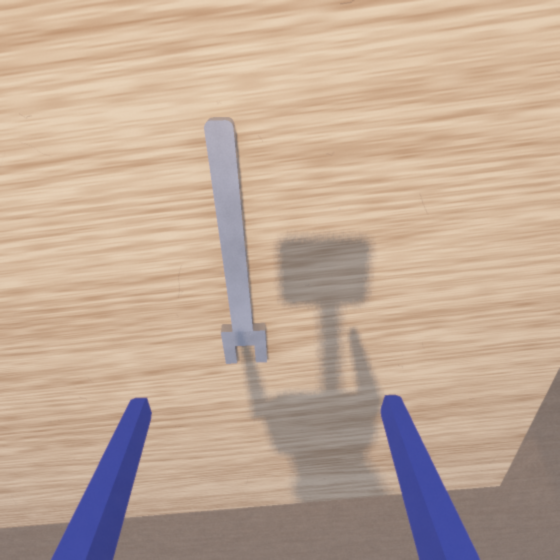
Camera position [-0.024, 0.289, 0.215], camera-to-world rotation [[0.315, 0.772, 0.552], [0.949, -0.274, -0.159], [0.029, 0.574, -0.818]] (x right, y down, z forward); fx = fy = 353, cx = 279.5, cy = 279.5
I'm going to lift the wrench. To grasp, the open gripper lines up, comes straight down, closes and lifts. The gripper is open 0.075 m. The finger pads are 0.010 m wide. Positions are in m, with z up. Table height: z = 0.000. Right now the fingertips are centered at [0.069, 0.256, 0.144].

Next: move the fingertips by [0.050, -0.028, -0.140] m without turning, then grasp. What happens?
It's held firmly, and lifts cleanly.

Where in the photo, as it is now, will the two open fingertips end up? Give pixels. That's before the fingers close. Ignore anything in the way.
[203, 287] and [305, 287]
